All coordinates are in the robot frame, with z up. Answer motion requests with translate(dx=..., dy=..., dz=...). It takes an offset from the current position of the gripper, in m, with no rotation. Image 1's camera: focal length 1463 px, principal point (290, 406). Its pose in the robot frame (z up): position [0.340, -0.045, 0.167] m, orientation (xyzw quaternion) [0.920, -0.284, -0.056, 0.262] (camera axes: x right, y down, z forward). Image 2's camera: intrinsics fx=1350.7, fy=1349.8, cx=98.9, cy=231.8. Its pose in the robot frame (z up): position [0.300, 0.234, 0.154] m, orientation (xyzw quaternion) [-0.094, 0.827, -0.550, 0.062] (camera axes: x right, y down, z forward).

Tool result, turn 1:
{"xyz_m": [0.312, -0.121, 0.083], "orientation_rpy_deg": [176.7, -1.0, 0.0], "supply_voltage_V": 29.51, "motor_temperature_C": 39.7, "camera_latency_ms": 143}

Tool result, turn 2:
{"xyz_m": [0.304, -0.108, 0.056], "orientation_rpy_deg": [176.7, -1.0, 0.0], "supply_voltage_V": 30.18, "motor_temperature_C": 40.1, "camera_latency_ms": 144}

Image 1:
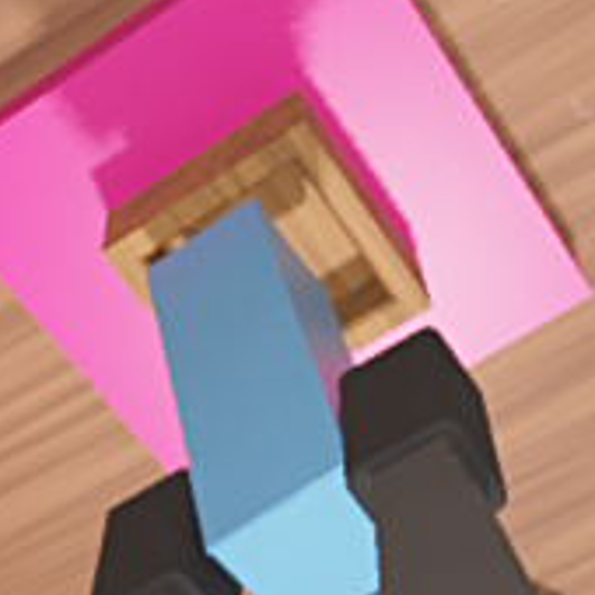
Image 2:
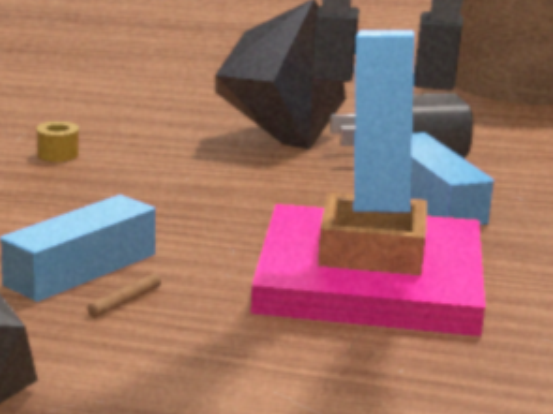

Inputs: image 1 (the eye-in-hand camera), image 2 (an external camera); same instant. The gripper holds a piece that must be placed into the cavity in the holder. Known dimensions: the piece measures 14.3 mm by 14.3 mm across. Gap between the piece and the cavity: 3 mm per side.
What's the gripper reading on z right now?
0.056
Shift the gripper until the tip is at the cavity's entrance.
translate(dx=0.002, dy=-0.004, dz=-0.004)
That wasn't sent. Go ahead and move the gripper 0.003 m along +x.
translate(dx=0.003, dy=0.000, dz=0.000)
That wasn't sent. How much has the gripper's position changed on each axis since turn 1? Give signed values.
[-0.008, 0.013, -0.027]
